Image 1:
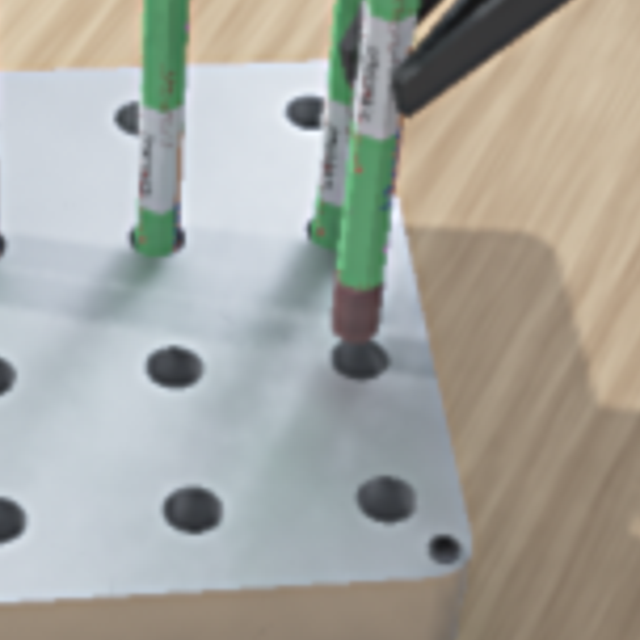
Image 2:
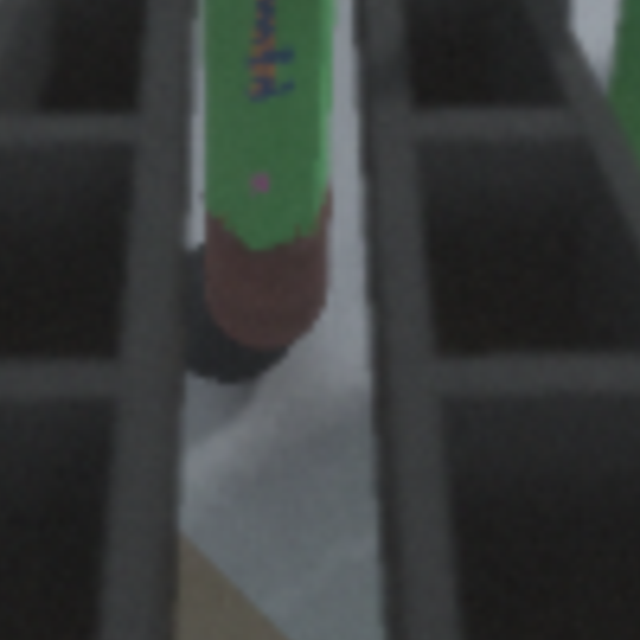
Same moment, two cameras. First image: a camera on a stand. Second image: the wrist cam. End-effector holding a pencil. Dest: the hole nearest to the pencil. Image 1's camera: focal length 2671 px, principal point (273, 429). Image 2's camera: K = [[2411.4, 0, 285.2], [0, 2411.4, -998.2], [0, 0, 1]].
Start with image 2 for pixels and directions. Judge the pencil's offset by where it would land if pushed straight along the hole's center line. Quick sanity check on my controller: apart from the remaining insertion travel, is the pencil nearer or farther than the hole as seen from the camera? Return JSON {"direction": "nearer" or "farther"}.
{"direction": "nearer"}
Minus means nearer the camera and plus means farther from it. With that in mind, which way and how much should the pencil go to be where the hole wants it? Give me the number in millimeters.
+1.4 mm
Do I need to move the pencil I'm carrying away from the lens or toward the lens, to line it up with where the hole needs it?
I need to move it away from the lens.
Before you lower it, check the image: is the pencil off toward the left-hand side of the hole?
No
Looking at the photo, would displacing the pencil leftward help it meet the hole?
Yes
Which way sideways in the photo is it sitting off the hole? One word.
right
